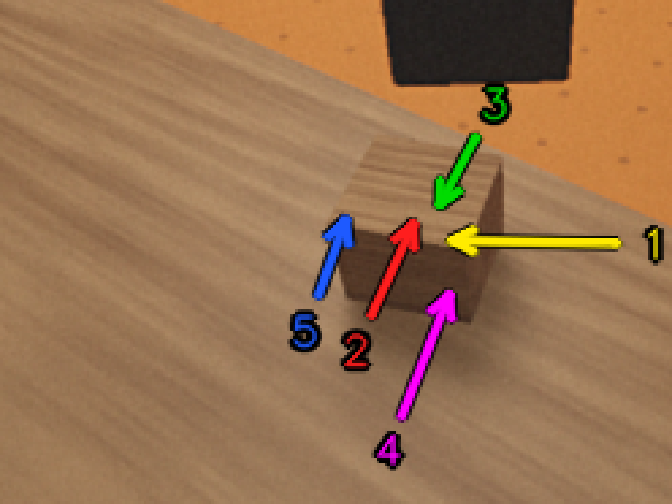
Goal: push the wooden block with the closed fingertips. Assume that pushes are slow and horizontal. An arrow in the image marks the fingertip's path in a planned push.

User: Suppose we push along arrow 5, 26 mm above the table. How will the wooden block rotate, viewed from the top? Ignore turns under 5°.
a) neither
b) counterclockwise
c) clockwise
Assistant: c
